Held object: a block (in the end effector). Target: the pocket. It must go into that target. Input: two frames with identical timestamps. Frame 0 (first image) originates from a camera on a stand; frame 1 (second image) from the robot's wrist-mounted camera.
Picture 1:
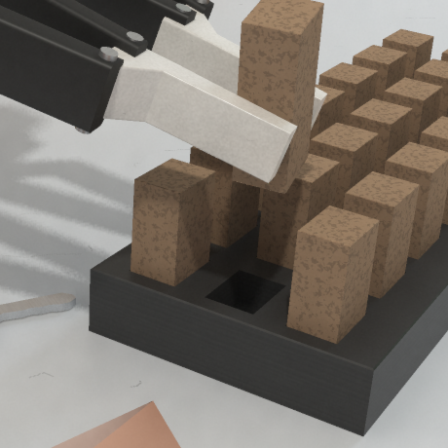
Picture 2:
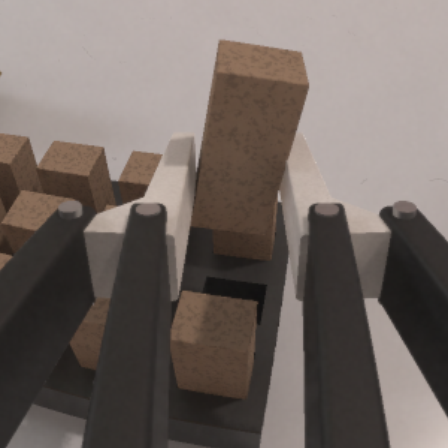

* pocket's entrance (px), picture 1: (246, 291)
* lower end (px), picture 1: (270, 169)
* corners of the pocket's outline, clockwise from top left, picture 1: (204, 297), (239, 269), (286, 285), (253, 314)
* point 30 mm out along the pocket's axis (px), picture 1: (254, 198)
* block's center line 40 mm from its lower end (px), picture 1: (281, 37)
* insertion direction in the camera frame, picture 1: [-0.08, 0.89, 0.45]
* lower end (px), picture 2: (228, 211)
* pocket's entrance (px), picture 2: (232, 300)
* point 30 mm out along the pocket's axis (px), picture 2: (232, 241)
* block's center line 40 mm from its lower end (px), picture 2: (256, 88)
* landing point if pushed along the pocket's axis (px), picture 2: (229, 291)
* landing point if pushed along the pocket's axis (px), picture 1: (258, 292)
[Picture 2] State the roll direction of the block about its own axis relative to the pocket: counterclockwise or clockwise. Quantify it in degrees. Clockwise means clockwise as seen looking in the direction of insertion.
counterclockwise, 10 degrees
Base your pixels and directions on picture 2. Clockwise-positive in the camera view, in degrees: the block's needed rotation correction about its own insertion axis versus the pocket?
10°
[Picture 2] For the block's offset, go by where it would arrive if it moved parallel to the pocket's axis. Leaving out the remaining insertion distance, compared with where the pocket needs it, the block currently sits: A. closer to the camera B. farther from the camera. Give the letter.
B
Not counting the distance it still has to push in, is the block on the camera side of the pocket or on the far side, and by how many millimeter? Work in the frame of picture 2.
On the far side, 3.4 mm.
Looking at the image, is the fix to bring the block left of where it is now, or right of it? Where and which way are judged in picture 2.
The fix is to bring it right.
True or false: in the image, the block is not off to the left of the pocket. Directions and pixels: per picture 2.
False
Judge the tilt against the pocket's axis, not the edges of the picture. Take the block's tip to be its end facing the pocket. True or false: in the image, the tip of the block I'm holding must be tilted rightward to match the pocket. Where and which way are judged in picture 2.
True
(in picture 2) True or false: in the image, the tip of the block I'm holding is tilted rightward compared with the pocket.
False
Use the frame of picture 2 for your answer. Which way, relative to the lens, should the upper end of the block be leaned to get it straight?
Toward the lens
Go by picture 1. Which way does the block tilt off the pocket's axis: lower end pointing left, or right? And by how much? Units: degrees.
right, 1 degree
